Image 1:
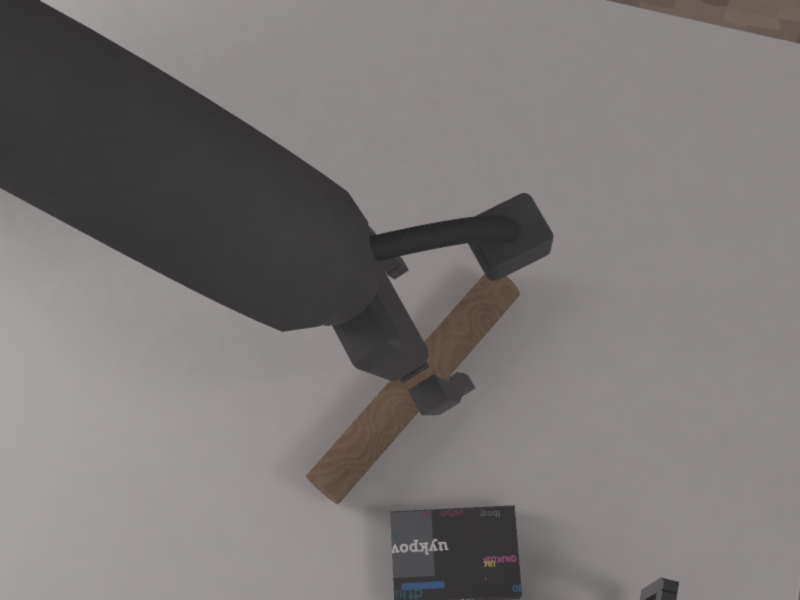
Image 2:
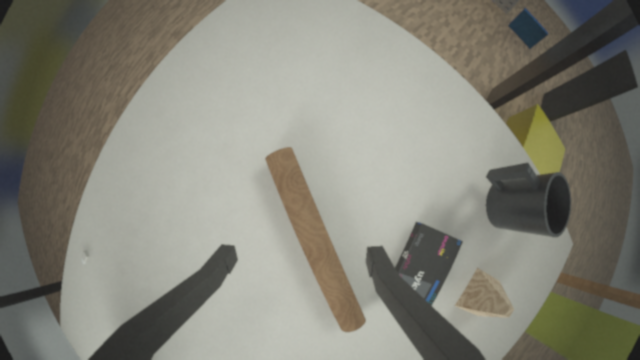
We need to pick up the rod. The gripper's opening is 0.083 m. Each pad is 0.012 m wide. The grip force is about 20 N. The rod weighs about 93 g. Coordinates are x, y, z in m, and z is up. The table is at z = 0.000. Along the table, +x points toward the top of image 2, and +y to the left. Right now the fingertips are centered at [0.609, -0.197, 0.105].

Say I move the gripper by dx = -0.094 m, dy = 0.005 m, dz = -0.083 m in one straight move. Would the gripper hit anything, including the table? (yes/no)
yes
